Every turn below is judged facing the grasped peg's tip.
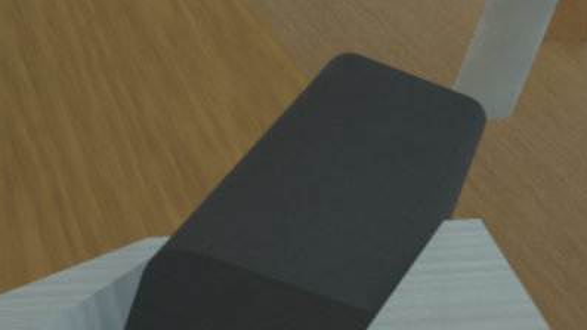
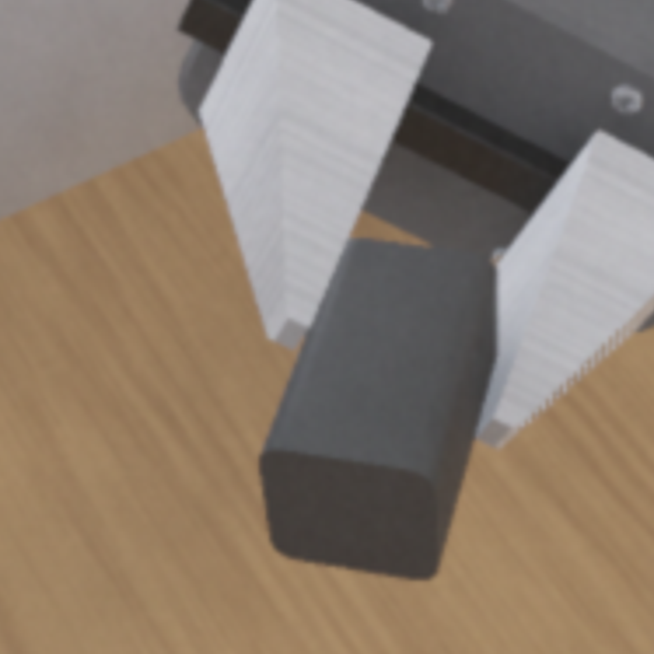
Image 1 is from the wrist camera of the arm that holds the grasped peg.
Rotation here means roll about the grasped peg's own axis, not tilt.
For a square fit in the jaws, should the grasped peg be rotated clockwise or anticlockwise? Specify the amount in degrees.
Clockwise, 26.7°
